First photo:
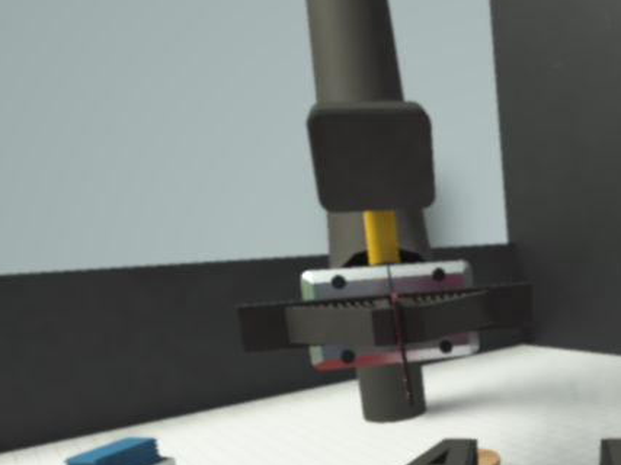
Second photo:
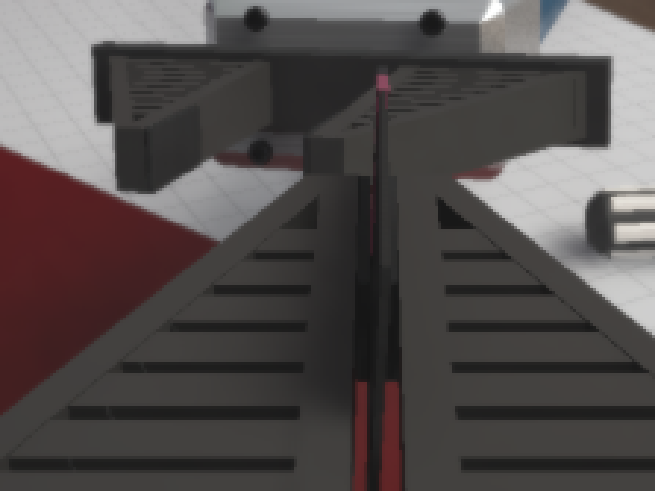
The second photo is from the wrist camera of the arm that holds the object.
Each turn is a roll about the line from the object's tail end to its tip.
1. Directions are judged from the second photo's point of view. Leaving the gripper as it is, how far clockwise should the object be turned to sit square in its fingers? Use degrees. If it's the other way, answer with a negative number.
-3

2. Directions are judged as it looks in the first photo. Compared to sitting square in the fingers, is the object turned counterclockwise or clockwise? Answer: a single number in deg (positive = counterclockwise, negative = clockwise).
3

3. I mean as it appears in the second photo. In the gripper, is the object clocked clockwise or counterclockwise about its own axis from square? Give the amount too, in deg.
3 degrees clockwise
